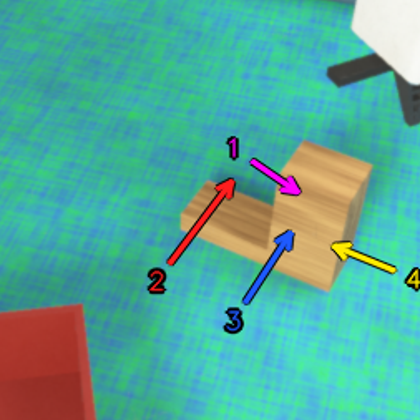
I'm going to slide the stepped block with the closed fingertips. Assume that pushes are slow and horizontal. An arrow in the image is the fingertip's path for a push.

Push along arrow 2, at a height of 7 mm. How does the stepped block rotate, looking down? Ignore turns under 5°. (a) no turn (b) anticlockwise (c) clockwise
c
